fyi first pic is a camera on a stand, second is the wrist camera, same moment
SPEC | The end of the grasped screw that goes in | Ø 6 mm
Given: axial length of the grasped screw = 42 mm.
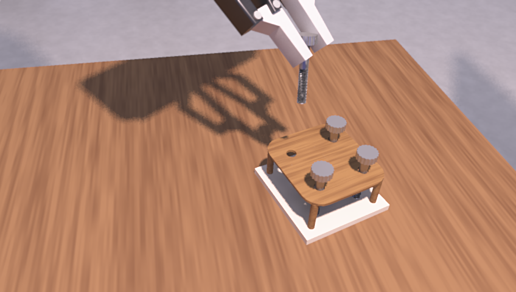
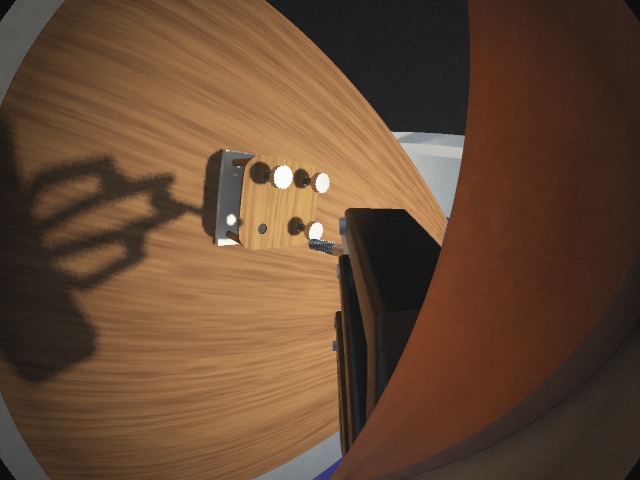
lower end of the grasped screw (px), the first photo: (301, 102)
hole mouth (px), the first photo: (291, 153)
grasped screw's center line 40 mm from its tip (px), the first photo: (305, 38)
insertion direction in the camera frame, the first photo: [-0.03, 0.75, 0.66]
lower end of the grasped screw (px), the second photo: (312, 243)
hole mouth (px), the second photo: (262, 228)
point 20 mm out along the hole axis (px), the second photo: (280, 235)
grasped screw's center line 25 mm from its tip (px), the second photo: (340, 250)
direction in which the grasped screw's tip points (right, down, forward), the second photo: [-0.53, -0.12, 0.84]
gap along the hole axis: 45.0 mm
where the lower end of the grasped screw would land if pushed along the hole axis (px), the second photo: (266, 226)
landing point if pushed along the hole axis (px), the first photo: (295, 155)

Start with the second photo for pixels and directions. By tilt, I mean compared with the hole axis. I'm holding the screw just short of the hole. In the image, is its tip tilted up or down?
Down

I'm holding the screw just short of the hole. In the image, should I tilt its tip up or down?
Up

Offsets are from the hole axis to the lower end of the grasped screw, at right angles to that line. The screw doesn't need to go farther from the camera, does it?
No, it doesn't.

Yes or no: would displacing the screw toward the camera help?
Yes

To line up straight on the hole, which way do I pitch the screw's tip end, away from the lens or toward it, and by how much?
Toward the lens, 17°

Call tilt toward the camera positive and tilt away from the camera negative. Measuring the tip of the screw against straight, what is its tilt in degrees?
-17°

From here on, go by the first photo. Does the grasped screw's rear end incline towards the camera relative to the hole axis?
no

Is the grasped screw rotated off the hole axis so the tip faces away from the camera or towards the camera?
towards

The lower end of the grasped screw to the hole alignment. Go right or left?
left
